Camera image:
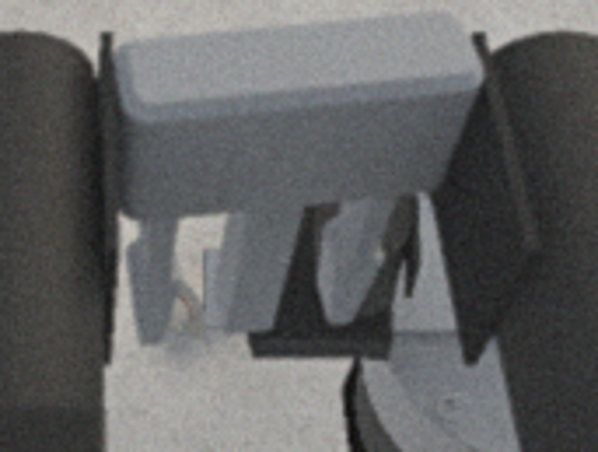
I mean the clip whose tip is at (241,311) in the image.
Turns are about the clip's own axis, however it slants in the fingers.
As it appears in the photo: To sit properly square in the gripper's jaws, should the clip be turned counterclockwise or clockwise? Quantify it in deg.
clockwise, 7 degrees
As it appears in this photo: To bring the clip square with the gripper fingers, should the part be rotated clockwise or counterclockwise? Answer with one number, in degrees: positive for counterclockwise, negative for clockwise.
-7
